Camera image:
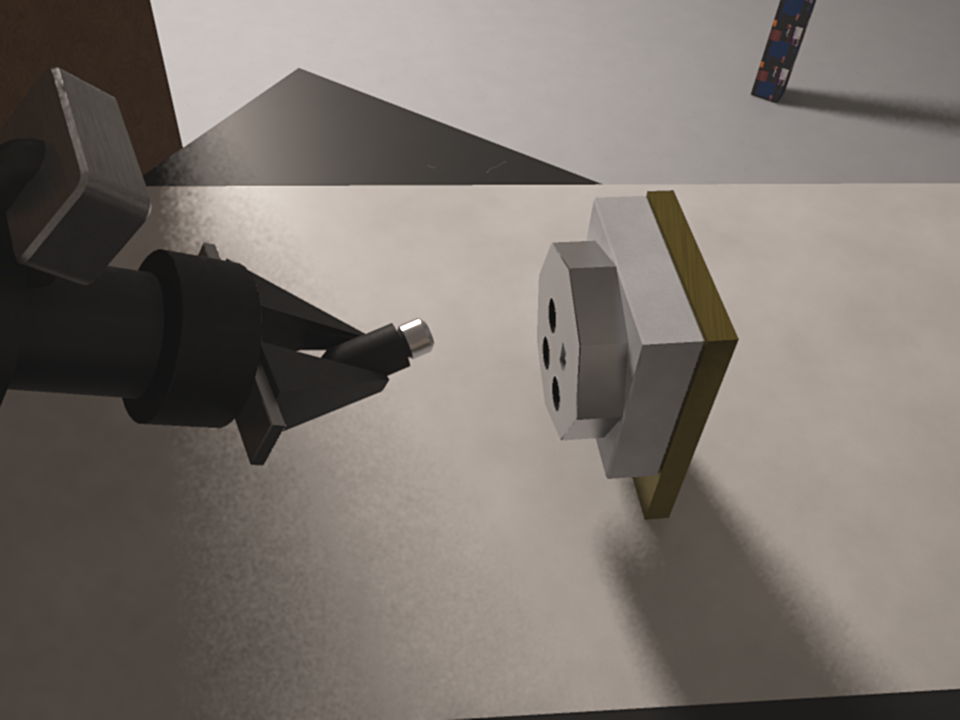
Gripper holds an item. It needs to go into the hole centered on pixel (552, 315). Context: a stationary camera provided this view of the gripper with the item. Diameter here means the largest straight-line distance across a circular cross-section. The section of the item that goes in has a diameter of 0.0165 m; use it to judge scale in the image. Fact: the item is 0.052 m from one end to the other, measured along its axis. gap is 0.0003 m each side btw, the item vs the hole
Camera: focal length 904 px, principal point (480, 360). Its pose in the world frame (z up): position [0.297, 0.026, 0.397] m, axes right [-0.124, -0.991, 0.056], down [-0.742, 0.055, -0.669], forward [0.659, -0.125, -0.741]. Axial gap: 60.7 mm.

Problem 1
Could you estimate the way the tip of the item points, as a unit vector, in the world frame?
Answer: [0.29, -0.94, 0.18]

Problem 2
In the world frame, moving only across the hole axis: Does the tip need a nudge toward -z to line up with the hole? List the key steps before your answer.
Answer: Move toward the bottom of the picture ≈ -4.7 mm, along [-0.72, 0.00, -0.69]
Move away from the viewer ≈ 16.8 mm, along [0.69, 0.00, -0.72]
z: -4.7 × -0.69 + 16.8 × -0.72 = -8.9 mm
Answer: Yes

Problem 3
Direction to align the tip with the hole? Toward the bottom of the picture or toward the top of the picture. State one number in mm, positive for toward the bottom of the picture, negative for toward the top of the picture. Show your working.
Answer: Tip at (429, 332), hole at (552, 315)
Gap along the axis ≈ 60.7 mm
Pushed straight in, it lands at (560, 325)
Its miss has a component of 10.0 px toward the bottom of the picture
Scale that way ≈ 2.13 px/mm
Offset = 10.0 / 2.13 = 4.7 mm
Answer: -4.7

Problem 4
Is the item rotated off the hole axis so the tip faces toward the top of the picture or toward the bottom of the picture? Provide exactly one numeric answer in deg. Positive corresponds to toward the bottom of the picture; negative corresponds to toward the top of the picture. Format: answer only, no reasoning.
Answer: -20

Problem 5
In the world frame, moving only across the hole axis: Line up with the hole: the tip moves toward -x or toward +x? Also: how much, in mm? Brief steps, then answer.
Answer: Move toward the bottom of the picture ≈ -4.7 mm, along [-0.72, 0.00, -0.69]
Move away from the viewer ≈ 16.8 mm, along [0.69, 0.00, -0.72]
x: -4.7 × -0.72 + 16.8 × 0.69 = 15.0 mm
Answer: 15.0 mm +x

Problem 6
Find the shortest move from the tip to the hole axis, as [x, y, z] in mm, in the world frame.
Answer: [15.1, 0.1, -8.9]

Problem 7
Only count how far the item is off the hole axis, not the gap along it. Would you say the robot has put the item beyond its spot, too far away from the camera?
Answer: No

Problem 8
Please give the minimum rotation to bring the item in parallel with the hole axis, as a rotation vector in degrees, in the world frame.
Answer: [11, 0, -17]
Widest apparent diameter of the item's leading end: 25 px
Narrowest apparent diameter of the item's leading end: 3 px
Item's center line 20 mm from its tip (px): (388, 349)
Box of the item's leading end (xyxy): [423, 321, 434, 344]
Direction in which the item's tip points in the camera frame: [0.90, -0.39, 0.18]
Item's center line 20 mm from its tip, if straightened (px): (384, 335)
